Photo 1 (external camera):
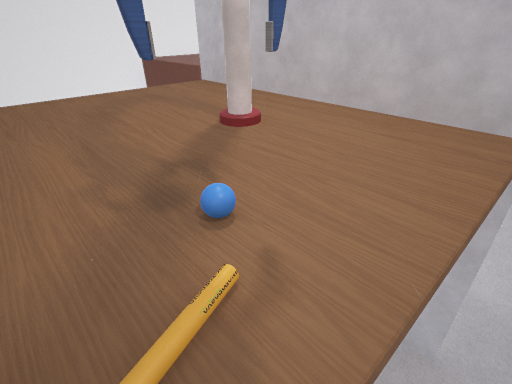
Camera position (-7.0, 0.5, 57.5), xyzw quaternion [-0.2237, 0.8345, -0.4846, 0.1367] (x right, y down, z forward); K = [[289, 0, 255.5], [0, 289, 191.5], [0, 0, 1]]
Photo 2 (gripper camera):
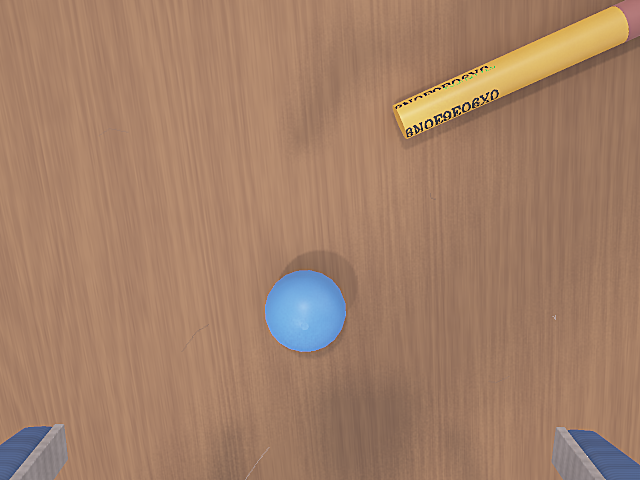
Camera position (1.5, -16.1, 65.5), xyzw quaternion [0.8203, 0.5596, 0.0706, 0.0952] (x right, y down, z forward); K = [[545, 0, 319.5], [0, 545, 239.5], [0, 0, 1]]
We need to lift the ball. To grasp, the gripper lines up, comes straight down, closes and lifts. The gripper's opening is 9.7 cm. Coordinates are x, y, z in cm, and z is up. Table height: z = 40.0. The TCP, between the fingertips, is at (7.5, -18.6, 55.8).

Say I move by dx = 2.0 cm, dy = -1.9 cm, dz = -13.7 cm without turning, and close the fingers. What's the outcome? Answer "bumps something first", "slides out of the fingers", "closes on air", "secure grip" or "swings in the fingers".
secure grip
